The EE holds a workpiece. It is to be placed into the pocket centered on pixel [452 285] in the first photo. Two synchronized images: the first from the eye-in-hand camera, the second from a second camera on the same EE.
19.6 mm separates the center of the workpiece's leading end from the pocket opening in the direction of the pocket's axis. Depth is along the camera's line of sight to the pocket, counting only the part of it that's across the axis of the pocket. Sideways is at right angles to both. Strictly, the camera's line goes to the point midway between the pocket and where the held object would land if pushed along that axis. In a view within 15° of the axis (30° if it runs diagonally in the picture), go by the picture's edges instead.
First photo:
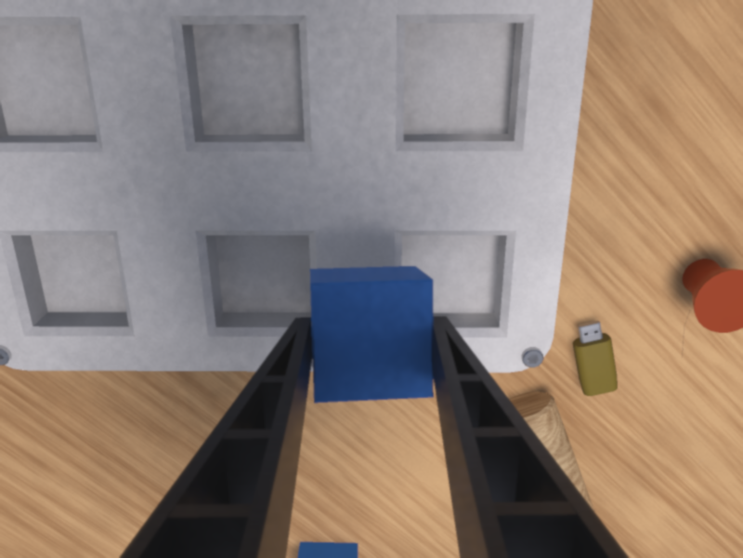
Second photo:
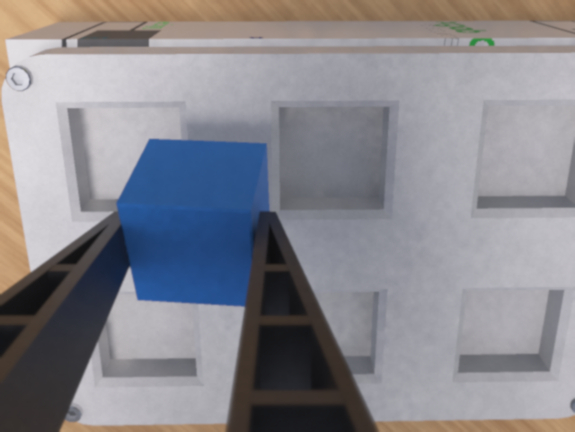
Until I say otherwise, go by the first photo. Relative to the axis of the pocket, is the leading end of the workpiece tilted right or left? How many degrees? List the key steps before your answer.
Leading end at x=363, y=318
20 mm back along its center line: x=371, y=337
If it were straight, that would be at x=361, y=360
The difference has a component of 12.4 px right
At about 4.53 px/mm, that's 12.4 / 4.53 = 2.7 mm
Its tail end leans asin(2.7 / 20) = 8° that way, so its leading end points left
So: 8° left

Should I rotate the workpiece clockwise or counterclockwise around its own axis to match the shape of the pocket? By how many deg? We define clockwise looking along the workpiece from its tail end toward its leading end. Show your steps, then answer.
Across its leading end, its midline runs from x=313, y=320 to x=413, y=317
Matched to the pocket, that would run from x=313, y=320 to x=413, y=317
So it's rolled about 0°
So: 0°

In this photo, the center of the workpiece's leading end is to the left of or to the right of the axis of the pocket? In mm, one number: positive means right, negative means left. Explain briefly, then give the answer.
Leading end at x=363, y=318, pocket at x=452, y=285
Gap along the axis ≈ 19.6 mm
Pushed straight in, it lands at x=365, y=286
Its miss has a component of 86.8 px left
Scale that way ≈ 3.64 px/mm
Offset = 86.8 / 3.64 = 23.8 mm
So: -23.8

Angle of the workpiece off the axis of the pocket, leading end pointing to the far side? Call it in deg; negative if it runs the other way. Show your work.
Leading end at x=363, y=318
20 mm back along its center line: x=371, y=337
If it were straight, that would be at x=361, y=360
The difference has a component of 20.3 px to the near side
At about 3.99 px/mm, that's 20.3 / 3.99 = 5.1 mm
Its tail end leans asin(5.1 / 20) = 15° that way, so its leading end points to the far side
So: 15
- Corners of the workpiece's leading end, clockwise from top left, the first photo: x=311, y=270, x=413, y=267, x=413, y=365, x=314, y=369
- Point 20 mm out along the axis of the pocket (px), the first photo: x=460, y=319
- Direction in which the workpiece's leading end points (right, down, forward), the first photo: [-0.09, -0.14, 0.99]
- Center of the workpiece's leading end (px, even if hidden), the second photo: x=213, y=188
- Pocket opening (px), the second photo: x=126, y=163
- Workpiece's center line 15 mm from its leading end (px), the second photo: x=199, y=229
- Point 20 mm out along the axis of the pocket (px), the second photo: x=108, y=190
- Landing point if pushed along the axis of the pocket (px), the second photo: x=220, y=162
